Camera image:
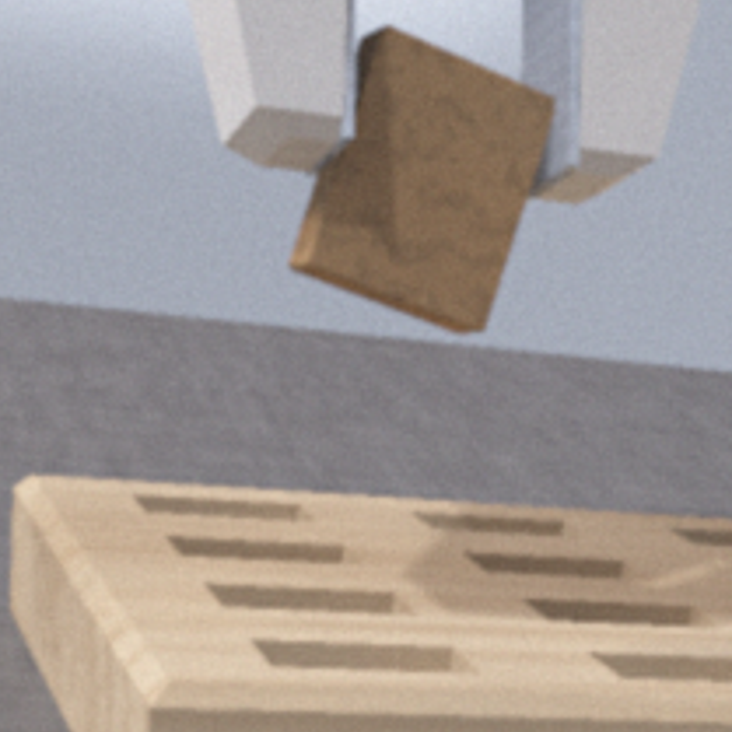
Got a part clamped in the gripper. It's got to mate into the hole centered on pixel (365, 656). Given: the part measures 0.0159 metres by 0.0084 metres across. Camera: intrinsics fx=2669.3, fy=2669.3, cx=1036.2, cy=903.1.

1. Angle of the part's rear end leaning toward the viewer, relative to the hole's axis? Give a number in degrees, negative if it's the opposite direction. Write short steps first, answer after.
If it were straight, the part would be seen about 85° from end-on
It's seen about 96° from end-on
Its rear end leans 96 - 85 = 11° away from the viewer, so its leading end points toward the viewer
Answer: -11

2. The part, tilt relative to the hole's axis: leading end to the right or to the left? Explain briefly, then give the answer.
Leading end at (385, 301)
20 mm back along its center line: (455, 82)
If it were straight, that would be at (401, 64)
The difference has a component of 55.5 px to the right
At about 12.0 px/mm, that's 55.5 / 12.0 = 4.6 mm
Its rear end leans asin(4.6 / 20) = 13° that way, so its leading end points to the left
Answer: left

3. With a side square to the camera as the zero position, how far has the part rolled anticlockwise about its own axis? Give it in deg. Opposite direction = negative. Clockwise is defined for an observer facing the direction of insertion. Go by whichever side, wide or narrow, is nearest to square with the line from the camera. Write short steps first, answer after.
Across its leading end, its midline runs from (296, 267) to (471, 335)
Square to the camera, that would run from (294, 269) to (474, 334)
So it's rolled about 12° anticlockwise
Answer: +12

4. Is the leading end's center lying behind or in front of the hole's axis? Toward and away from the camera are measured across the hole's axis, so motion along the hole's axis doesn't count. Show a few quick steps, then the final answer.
Leading end at (385, 301), hole at (365, 656)
Gap along the axis ≈ 29.2 mm
Pushed straight in, it lands at (363, 629)
Its miss has a component of 26.4 px away from the viewer
Scale that way ≈ 2.43 px/mm
Offset = 26.4 / 2.43 = 10.9 mm
Answer: behind

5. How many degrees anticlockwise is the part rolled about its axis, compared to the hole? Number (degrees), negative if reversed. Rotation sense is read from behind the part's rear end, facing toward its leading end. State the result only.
-1
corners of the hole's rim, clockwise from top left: (248, 638), (452, 646), (482, 674), (271, 667)
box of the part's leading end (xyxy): [286, 266, 483, 335]
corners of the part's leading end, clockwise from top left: (286, 269), (307, 266), (483, 334), (458, 335)
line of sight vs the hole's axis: 77°
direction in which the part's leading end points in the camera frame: [-0.31, 0.95, 0.03]
